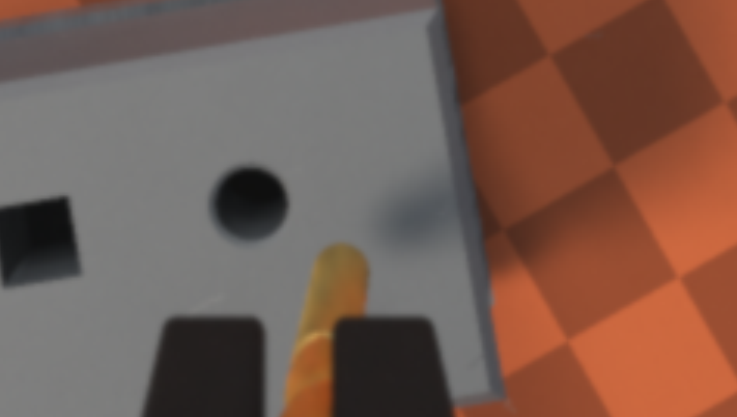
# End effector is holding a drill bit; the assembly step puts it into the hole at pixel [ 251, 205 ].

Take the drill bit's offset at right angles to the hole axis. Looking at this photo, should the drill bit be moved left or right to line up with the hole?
It should be moved left.

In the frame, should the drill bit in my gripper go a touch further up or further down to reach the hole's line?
up

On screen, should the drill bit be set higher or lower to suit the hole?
higher

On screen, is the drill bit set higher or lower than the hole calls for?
lower

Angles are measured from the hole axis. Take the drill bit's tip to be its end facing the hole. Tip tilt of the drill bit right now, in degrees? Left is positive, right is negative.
-2°
